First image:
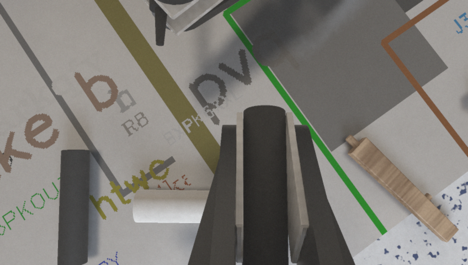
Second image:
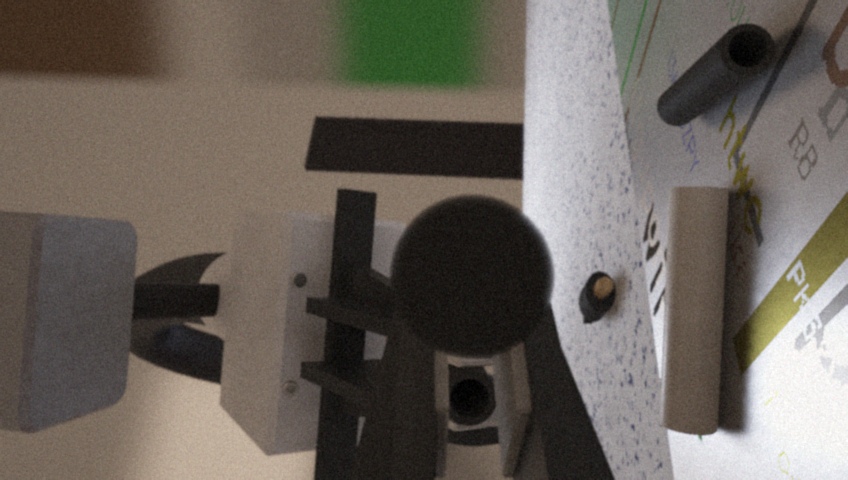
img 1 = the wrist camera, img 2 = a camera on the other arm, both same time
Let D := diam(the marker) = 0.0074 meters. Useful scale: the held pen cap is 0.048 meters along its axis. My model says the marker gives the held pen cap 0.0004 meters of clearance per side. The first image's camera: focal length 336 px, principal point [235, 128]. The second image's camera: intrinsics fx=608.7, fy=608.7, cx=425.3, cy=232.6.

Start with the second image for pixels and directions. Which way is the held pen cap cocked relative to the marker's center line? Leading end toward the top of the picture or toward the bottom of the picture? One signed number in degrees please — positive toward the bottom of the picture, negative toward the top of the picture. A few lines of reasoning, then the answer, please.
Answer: Leading end at [469, 398]
20 mm back along its center line: [461, 376]
If it were straight, that would be at [469, 378]
The difference has a component of 1.4 px toward the top of the picture
At about 4.17 px/mm, that's 1.4 / 4.17 = 0.3 mm
Its rear end leans asin(0.3 / 20) = 1° that way, so its leading end points toward the bottom of the picture
Final answer: +1
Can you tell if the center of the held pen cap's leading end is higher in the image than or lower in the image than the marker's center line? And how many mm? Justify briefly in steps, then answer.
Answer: Leading end at [469, 398], marker at [470, 258]
Gap along the axis ≈ 18.5 mm
Pushed straight on, it lands at [469, 423]
Its miss has a component of 164.9 px toward the bottom of the picture
Scale that way ≈ 5.62 px/mm
Offset = 164.9 / 5.62 = 29.3 mm
Final answer: 29.3 mm lower
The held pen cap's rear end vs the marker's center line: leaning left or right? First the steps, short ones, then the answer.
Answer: Leading end at [469, 398]
20 mm back along its center line: [461, 376]
If it were straight, that would be at [469, 378]
The difference has a component of 7.9 px left
At about 4.15 px/mm, that's 7.9 / 4.15 = 1.9 mm
Its rear end leans asin(1.9 / 20) = 5° that way, so its leading end points right
Final answer: Left
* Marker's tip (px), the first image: [159, 44]
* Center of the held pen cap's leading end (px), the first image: [264, 110]
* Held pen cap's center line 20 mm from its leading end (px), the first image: [264, 183]
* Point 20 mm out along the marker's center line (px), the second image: [469, 257]
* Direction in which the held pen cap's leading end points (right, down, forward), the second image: [0.02, -0.01, -1.00]
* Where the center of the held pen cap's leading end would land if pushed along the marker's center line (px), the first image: [263, 47]
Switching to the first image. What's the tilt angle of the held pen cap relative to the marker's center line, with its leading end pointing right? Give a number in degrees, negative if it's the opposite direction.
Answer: +1
